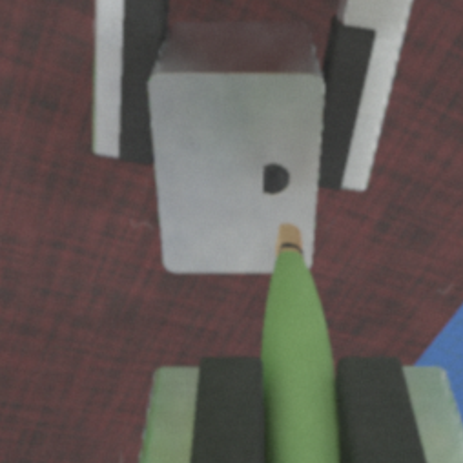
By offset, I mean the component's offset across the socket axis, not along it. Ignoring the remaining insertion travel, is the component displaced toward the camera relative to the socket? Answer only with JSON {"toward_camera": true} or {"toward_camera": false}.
{"toward_camera": false}
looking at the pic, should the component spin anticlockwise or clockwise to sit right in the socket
anticlockwise
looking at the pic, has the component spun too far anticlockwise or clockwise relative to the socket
clockwise
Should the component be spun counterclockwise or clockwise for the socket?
Counterclockwise
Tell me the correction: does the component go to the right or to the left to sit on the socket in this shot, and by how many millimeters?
To the left, 2 millimeters
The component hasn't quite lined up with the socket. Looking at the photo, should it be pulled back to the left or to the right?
It should be pulled back to the left.
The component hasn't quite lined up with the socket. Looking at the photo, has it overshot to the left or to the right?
It has overshot to the right.
